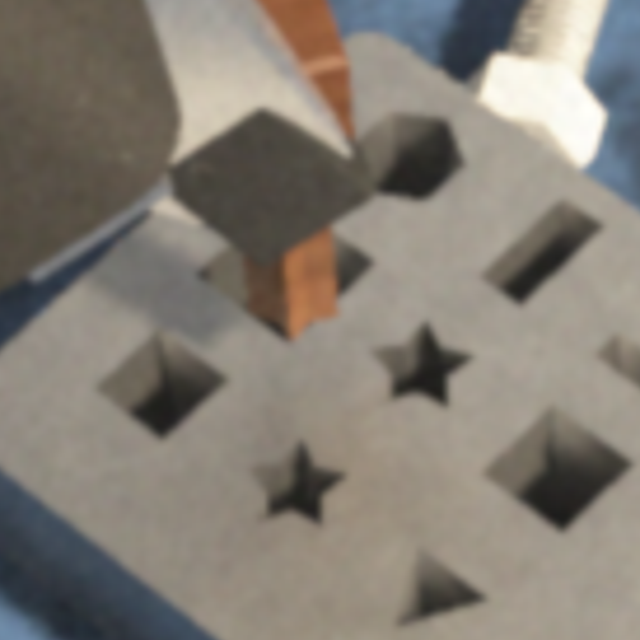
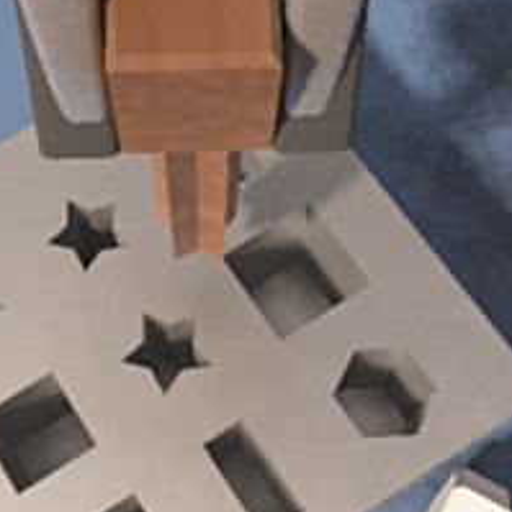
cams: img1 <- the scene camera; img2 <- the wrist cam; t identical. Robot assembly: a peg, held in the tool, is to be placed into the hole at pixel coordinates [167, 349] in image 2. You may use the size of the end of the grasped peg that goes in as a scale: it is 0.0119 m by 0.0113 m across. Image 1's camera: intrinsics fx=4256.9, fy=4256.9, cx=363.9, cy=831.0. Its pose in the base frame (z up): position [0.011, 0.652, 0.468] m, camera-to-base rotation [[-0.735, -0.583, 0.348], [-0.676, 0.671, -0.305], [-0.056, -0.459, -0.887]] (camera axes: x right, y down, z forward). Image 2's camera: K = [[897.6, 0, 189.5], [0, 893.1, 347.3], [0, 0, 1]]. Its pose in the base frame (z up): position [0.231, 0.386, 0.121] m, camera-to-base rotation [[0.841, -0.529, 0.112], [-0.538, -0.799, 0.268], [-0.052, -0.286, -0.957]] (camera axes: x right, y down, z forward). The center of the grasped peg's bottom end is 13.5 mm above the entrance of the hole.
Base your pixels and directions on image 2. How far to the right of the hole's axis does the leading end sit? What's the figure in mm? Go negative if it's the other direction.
8.0
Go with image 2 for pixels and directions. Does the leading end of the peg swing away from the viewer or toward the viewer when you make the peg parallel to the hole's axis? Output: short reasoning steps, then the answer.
Leading end at (198, 228)
50 mm back along its center line: (193, 32)
If it were straight, that would be at (176, 21)
The difference has a component of 12.8 px toward the viewer
At about 8.57 px/mm, that's 12.8 / 8.57 = 1.5 mm
Its tail end leans asin(1.5 / 50) = 2° that way, so its leading end points away from the viewer
Answer: toward
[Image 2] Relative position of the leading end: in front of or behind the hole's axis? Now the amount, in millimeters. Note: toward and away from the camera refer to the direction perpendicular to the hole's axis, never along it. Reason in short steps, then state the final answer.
Image 2: leading end at (198, 228), hole at (167, 349)
Image 1: leading end at (294, 305), hole at (420, 366)
Let g be the gap along the axis, d the offset away from image 2's camera, and s the offset to the right in image 2
s ≈ 8.0 mm
In image 2 it looks 16.8 mm out along the axis: 0.29 g + 0.95 d - 0.09 s = 16.8
In image 1 it looks 9.6 mm out along the axis: 0.55 g - 0.29 d + 0.78 s = 9.6
Solving: g = 13.6 mm, d = 14.3 mm
Answer: behind, 14.3 mm
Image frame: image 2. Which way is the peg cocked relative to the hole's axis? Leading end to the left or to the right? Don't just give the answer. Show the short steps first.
Leading end at (198, 228)
50 mm back along its center line: (193, 32)
If it were straight, that would be at (176, 21)
The difference has a component of 14.3 px to the right
At about 10.08 px/mm, that's 14.3 / 10.08 = 1.4 mm
Its tail end leans asin(1.4 / 50) = 2° that way, so its leading end points to the left
Answer: left
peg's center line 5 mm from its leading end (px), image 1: (292, 282)
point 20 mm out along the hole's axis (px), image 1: (413, 282)
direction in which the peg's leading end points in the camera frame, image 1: [0.04, 0.49, 0.87]
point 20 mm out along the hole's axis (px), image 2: (156, 309)
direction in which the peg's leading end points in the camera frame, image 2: [0.02, 0.26, 0.96]
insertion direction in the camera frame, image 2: [0.05, 0.29, 0.96]
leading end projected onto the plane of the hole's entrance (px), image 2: (201, 261)
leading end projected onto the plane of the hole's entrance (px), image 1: (301, 361)
